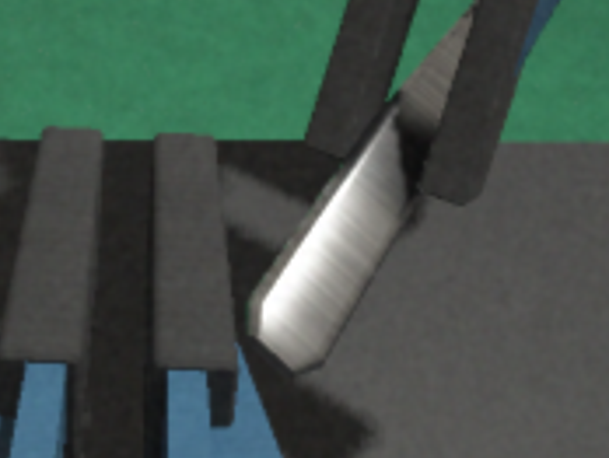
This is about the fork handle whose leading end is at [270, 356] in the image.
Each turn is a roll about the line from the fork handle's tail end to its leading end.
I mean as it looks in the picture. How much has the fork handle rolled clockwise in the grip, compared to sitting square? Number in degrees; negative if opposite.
+29
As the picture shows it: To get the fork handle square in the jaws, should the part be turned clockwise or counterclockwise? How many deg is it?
Counterclockwise, 29 degrees
